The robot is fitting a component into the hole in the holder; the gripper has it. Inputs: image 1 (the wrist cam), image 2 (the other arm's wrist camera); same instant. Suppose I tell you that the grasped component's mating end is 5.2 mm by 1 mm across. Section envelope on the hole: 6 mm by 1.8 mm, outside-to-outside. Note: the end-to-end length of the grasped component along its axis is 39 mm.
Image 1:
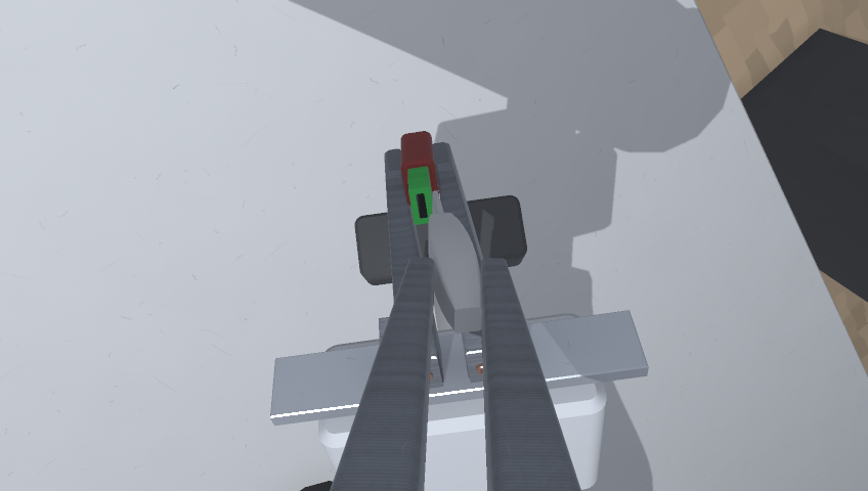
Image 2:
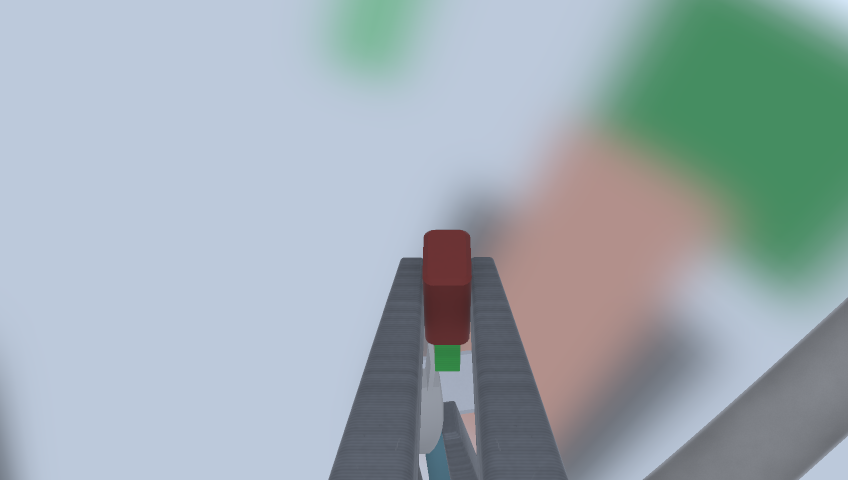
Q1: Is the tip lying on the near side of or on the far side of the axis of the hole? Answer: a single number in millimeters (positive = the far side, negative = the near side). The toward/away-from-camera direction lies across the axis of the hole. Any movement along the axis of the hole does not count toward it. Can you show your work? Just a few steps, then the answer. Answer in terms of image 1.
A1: Tip at (434,202), hole at (421,206)
Gap along the axis ≈ 8.4 mm
Pushed straight in, it lands at (433,183)
Its miss has a component of 21.9 px to the near side
Scale that way ≈ 4.2 px/mm
Offset = 21.9 / 4.2 = 5.2 mm
=> -5.2
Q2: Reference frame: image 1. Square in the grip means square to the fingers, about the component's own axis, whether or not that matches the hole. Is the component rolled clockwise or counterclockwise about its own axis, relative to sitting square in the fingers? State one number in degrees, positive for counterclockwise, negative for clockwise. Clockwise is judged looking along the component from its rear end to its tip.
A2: 0
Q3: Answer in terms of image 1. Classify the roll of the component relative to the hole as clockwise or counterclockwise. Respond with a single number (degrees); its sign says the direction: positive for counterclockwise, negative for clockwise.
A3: -7
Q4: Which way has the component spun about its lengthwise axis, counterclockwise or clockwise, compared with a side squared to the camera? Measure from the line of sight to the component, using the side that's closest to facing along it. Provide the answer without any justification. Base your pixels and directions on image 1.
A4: Clockwise
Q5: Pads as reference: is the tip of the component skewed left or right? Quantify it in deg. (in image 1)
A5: Left, 9 deg
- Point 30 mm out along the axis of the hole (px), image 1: (427,287)
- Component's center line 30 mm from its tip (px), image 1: (459,287)
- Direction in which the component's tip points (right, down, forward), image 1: [-0.13, -0.51, 0.85]
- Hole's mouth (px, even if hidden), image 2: (447,351)
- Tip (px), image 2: (431,353)
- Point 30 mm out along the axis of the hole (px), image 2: (447,429)
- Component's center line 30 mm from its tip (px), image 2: (423,427)
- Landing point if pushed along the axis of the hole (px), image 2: (431,329)
